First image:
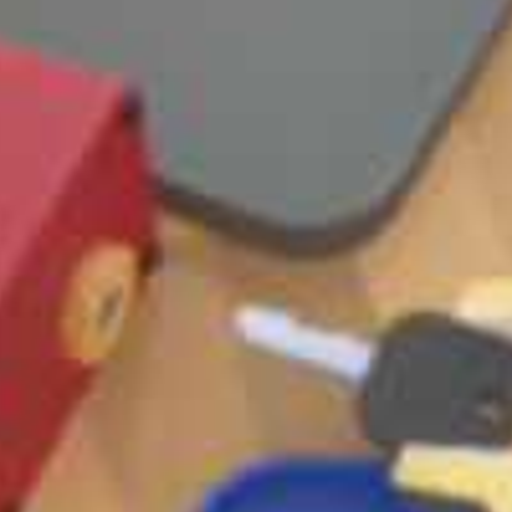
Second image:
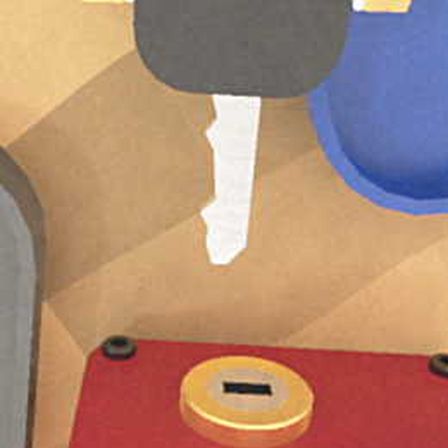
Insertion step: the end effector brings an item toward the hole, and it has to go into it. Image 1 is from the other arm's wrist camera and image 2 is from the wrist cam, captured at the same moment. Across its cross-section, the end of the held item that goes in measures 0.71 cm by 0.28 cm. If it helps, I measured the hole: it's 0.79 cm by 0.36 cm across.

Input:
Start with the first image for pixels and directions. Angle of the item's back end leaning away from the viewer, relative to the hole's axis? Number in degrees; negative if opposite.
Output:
2

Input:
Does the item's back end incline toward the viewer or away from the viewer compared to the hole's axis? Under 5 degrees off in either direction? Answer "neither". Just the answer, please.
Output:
neither

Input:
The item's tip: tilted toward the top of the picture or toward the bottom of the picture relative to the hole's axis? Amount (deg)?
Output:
up, 1 degree

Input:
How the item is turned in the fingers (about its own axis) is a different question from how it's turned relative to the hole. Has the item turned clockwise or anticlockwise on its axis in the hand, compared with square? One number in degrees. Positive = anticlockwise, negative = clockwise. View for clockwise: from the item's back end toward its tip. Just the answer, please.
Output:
0

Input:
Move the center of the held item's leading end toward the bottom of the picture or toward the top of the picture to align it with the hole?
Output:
down

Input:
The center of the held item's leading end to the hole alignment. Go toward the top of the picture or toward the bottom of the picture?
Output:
down

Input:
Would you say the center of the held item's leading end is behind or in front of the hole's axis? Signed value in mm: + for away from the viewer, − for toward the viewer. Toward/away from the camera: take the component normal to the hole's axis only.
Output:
3.2

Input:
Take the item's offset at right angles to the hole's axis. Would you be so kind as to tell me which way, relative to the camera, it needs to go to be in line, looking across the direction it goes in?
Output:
Toward the camera
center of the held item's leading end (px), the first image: (239, 318)
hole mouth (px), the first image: (108, 307)
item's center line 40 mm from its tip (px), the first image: (458, 397)
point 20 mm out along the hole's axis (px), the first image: (213, 343)
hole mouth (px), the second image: (247, 388)
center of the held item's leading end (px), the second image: (218, 260)
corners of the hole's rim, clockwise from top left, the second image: (222, 381), (270, 384), (272, 396), (223, 393)
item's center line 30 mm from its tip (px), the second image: (237, 45)
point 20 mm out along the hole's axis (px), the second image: (260, 276)
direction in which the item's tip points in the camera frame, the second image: [-0.06, 0.89, 0.46]
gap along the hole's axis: 22.2 mm
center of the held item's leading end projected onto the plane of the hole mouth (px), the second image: (207, 386)
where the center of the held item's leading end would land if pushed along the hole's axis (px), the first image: (124, 279)
